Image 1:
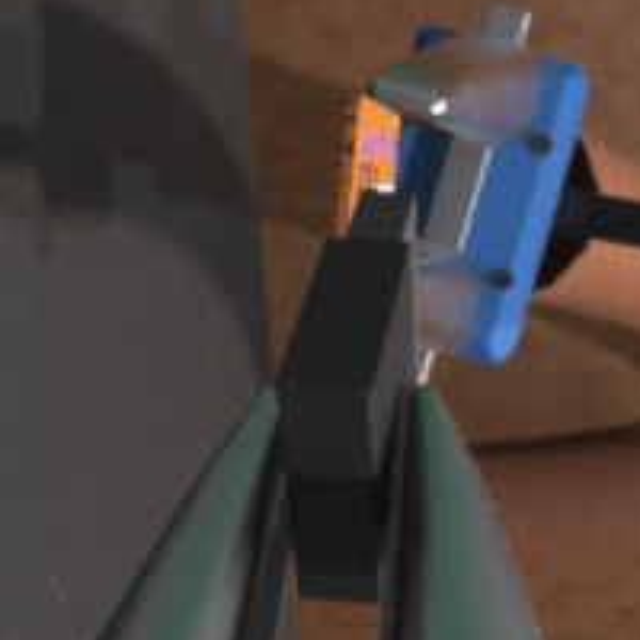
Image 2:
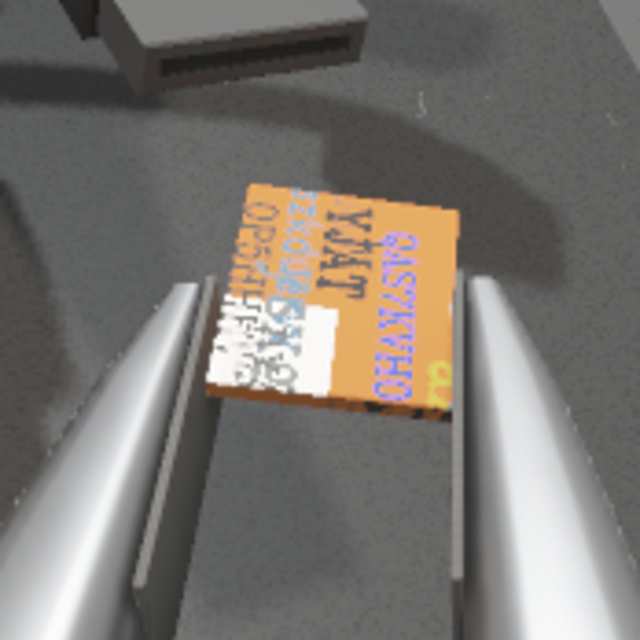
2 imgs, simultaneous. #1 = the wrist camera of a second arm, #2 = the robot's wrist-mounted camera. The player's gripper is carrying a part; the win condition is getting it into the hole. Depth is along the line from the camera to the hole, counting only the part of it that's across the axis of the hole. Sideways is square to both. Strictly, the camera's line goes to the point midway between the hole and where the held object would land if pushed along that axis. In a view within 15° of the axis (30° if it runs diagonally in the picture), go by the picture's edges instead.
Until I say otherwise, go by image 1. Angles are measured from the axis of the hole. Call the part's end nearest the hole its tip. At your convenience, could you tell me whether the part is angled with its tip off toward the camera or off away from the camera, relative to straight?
Toward
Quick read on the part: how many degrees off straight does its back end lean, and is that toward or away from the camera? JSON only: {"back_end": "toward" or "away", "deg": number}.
{"back_end": "away", "deg": 30}
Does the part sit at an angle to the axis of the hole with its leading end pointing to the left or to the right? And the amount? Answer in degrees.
left, 11°
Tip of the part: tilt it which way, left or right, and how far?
11° to the right
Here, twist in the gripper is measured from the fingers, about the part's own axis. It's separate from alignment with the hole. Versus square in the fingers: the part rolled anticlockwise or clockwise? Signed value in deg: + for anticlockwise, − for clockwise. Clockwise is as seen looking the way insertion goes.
-10
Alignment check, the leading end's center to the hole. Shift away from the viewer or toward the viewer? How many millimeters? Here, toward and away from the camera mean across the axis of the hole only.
away, 2.2 mm
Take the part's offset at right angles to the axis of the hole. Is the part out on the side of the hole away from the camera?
No
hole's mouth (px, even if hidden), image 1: (392, 280)
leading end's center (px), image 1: (346, 177)
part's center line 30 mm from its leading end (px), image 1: (385, 182)
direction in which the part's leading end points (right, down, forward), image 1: [-0.12, 0.00, -0.99]
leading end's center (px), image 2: (353, 203)
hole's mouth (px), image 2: (258, 55)
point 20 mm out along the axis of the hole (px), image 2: (334, 157)
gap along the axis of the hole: 18.1 mm
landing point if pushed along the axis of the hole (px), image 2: (286, 111)
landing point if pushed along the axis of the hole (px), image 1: (321, 244)
